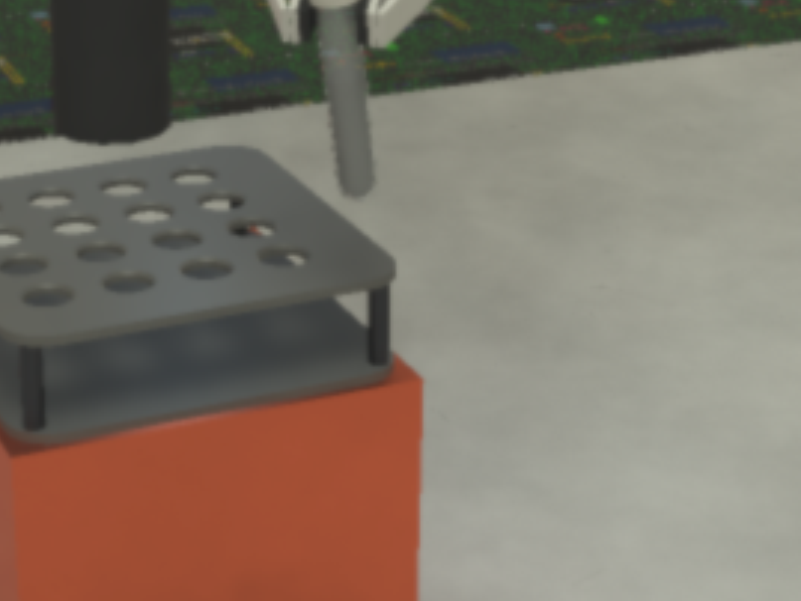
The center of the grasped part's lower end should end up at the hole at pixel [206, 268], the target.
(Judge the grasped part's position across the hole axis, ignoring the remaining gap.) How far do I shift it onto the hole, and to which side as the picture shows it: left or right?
33 mm to the left
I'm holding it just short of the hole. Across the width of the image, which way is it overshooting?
To the right.
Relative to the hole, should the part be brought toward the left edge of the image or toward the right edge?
It should be brought toward the left edge.
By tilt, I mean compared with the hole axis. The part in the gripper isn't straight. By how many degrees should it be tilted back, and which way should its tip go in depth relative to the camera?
6°, tip toward the camera
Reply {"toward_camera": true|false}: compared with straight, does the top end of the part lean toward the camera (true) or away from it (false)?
{"toward_camera": true}
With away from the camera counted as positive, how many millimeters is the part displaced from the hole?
-16 mm
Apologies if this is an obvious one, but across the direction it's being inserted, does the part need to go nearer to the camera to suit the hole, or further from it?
further
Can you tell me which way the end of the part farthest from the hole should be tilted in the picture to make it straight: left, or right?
Right
